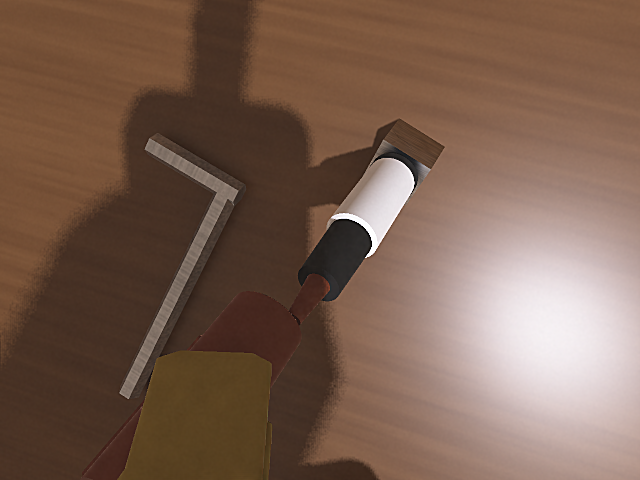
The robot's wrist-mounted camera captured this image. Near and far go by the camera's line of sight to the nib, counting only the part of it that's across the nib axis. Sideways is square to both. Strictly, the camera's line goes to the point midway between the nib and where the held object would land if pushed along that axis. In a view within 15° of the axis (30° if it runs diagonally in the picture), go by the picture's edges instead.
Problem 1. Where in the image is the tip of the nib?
[293, 320]

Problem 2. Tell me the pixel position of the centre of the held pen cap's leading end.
[267, 320]

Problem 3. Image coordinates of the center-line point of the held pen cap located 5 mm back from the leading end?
[252, 339]

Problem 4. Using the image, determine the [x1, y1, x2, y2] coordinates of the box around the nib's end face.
[285, 313, 300, 326]

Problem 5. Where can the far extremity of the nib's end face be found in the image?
[290, 323]

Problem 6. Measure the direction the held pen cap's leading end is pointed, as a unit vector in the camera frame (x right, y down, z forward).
[0.45, -0.58, 0.68]

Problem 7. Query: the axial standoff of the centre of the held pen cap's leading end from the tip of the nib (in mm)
2.4

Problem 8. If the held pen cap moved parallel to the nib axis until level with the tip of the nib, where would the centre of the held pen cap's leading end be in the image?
[273, 311]

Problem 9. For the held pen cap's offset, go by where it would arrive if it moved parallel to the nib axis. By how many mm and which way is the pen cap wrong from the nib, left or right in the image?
3.9 mm left

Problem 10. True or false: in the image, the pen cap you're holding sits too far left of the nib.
True

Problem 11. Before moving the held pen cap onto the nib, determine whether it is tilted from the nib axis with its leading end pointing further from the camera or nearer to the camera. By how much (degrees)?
0°
